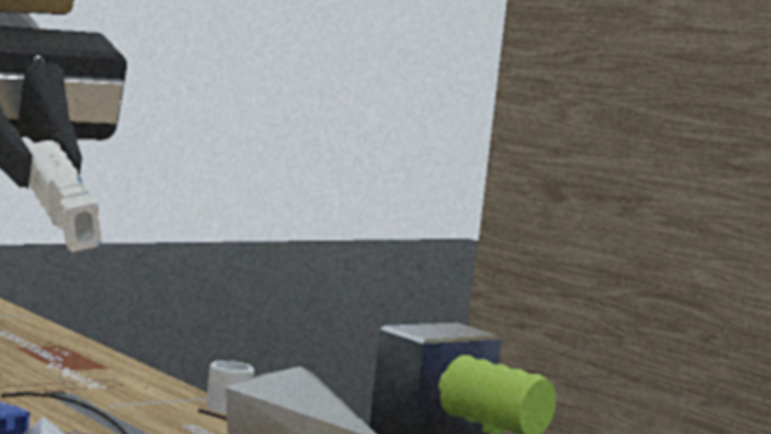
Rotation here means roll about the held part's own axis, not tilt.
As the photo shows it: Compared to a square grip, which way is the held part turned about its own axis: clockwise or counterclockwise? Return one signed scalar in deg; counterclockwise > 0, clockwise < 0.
15
